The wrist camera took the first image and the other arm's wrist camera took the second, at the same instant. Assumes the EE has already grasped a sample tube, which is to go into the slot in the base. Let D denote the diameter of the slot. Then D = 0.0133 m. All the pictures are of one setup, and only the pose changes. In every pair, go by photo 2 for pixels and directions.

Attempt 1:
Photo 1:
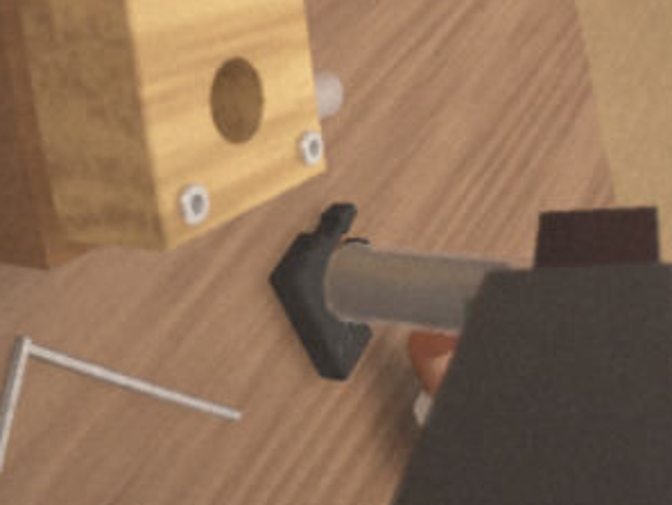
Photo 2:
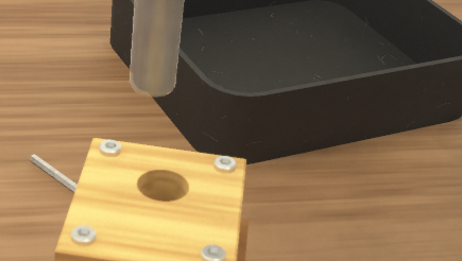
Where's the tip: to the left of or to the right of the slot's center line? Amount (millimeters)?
Left, 5.3 mm
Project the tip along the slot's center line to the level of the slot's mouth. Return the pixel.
(149,114)

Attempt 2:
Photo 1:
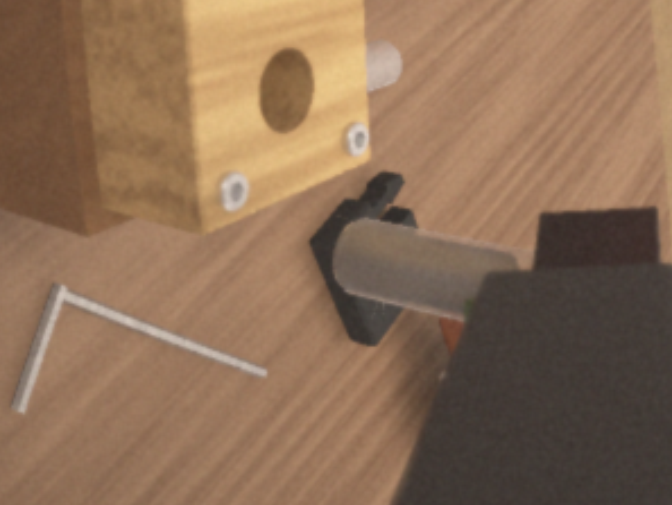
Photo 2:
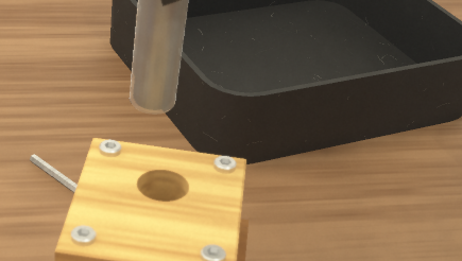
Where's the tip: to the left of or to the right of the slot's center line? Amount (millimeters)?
Left, 4.9 mm
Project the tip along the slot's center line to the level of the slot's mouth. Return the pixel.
(150,120)

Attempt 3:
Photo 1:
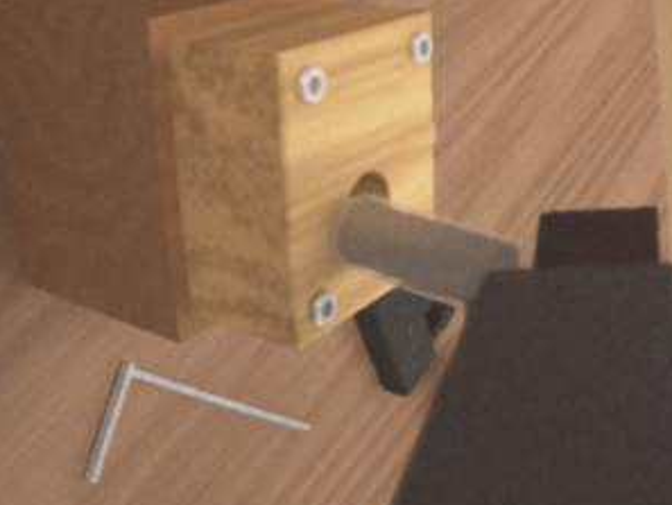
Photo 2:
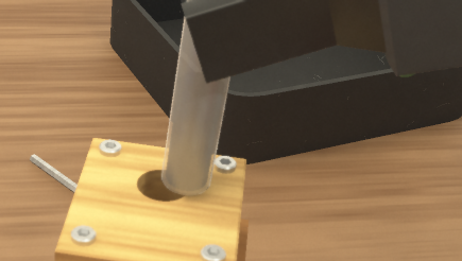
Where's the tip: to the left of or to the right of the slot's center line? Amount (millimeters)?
Right, 5.5 mm
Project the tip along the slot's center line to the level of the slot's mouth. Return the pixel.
(185,185)
